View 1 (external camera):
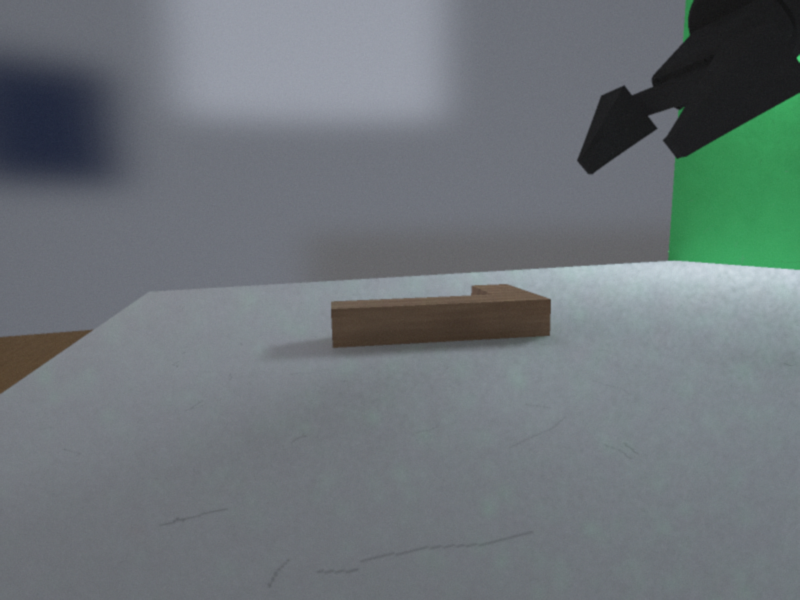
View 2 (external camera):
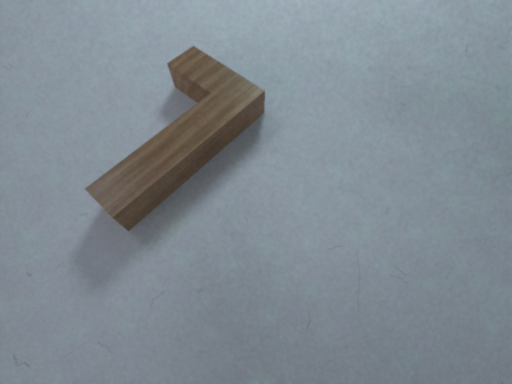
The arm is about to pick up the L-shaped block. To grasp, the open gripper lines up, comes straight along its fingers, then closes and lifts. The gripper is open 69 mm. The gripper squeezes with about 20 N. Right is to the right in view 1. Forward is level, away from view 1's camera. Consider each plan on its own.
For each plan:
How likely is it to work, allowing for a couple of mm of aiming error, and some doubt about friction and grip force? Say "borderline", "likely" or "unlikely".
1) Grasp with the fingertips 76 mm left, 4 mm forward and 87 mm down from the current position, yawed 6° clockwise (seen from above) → unlikely
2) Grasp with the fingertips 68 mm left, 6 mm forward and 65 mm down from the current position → unlikely
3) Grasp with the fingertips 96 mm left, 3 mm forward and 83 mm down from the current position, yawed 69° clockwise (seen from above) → unlikely
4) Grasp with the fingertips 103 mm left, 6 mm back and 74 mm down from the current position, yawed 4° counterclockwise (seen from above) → likely
